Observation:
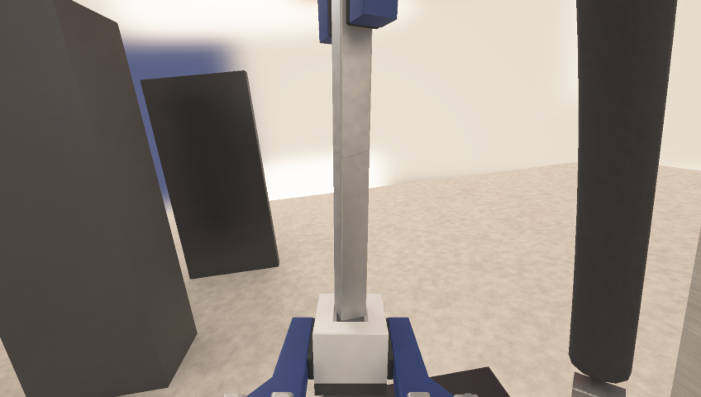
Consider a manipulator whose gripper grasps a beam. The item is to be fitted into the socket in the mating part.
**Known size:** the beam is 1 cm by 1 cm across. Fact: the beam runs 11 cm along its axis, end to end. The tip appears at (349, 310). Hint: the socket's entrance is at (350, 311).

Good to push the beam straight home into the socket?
Not yet. Twist the beam 18 deg clockwise, as seen from its back end. Then guide it straight in.
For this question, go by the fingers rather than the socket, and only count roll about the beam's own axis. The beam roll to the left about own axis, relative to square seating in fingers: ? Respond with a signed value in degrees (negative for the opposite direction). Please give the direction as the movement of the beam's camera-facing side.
7
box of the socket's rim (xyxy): [336, 303, 364, 319]
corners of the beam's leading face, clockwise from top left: (334, 305), (357, 300), (366, 315), (341, 320)
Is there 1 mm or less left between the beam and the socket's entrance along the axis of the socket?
yes
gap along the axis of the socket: 0 mm
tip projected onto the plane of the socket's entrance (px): (349, 311)
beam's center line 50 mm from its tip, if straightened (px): (349, 184)
